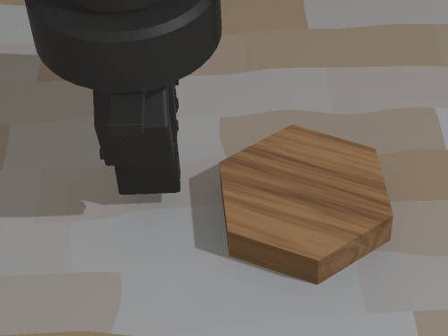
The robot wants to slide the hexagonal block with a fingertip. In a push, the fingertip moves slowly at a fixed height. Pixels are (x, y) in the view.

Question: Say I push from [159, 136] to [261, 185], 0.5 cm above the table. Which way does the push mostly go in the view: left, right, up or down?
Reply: right

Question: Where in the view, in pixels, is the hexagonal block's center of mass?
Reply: [304, 201]

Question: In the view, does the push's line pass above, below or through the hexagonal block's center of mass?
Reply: Through it

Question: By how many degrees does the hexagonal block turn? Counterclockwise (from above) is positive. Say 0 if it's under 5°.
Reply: 0
